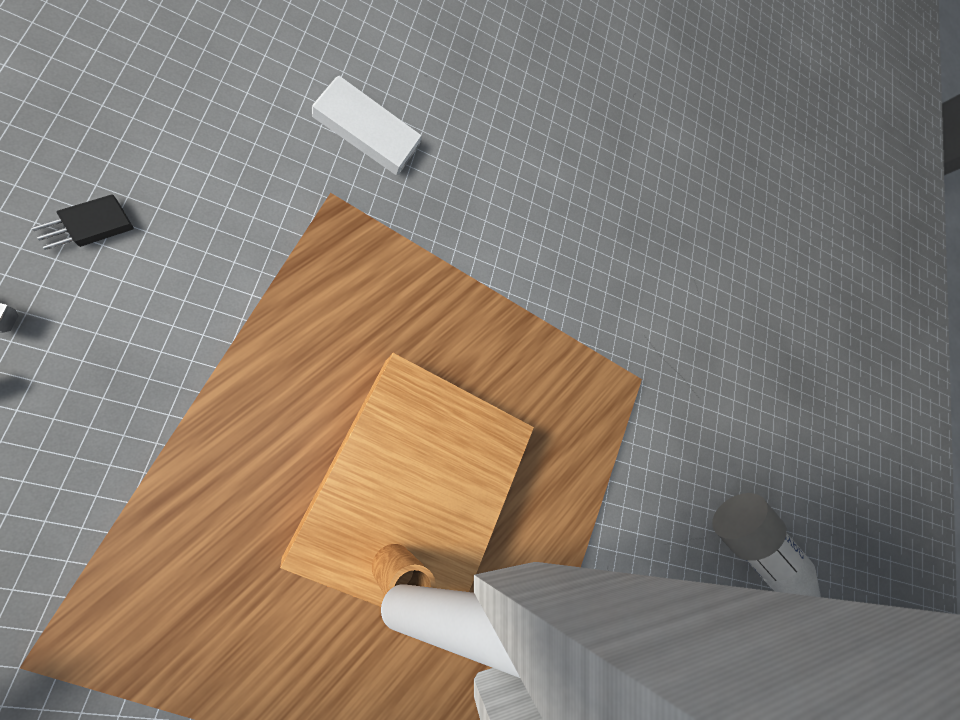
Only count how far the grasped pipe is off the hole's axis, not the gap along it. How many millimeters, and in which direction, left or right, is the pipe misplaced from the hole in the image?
5.1 mm, left
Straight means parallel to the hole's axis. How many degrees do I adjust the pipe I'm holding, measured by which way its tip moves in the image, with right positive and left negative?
7.5°
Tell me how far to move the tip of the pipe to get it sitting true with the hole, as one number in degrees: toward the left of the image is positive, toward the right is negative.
-7.5°
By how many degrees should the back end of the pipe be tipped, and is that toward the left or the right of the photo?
7.5°, toward the left.
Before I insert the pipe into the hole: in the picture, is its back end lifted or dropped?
Lifted
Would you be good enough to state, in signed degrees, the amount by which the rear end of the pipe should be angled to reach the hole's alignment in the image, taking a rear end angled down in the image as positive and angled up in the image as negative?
+10.9°
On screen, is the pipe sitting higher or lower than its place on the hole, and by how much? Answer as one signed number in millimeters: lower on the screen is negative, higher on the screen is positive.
-0.7 mm
